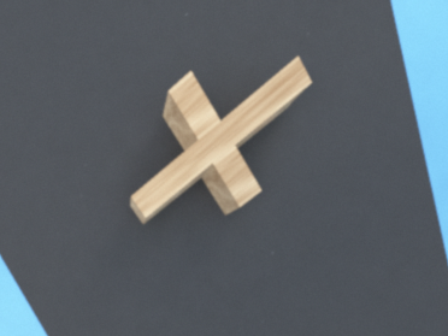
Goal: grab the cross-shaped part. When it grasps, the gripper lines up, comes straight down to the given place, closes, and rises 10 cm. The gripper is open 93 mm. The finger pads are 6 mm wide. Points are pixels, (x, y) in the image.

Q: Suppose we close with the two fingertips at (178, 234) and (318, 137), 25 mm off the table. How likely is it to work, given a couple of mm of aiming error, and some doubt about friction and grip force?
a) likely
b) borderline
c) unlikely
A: b
